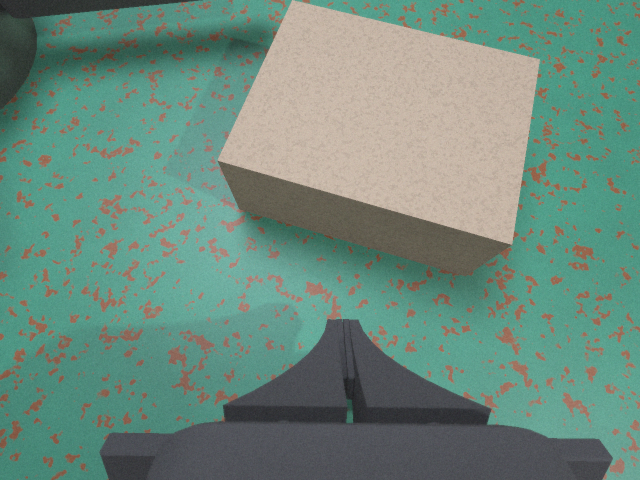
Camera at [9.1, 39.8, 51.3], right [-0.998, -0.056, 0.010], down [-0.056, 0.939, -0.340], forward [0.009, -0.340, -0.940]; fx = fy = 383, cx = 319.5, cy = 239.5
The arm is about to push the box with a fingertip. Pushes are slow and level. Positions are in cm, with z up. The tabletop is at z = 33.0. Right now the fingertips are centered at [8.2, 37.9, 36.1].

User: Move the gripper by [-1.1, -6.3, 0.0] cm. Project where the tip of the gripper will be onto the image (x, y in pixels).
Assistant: [371, 186]

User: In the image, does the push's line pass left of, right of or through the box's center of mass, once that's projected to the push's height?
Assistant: Through it

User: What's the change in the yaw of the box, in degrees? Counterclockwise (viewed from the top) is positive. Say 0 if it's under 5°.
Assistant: 0

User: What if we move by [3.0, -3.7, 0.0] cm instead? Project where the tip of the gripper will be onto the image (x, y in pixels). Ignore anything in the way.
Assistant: [273, 235]

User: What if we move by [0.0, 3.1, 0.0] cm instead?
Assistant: [339, 416]
